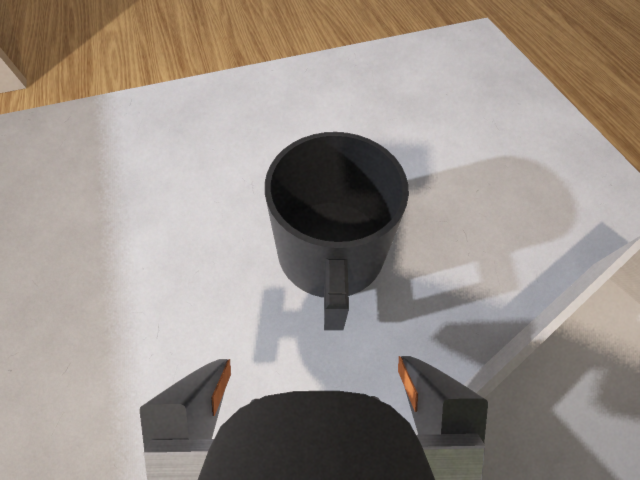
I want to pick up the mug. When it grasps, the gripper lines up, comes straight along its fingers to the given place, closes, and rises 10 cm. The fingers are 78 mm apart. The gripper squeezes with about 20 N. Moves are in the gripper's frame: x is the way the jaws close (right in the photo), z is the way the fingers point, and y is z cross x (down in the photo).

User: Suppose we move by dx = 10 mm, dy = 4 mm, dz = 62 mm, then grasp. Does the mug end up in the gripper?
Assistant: Yes.

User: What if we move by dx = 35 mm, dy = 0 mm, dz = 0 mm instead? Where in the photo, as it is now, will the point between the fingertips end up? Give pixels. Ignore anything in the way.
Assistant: [390, 363]

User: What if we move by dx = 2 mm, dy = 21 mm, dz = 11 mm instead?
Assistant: [318, 391]

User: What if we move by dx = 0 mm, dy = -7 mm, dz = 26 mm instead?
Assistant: [314, 327]
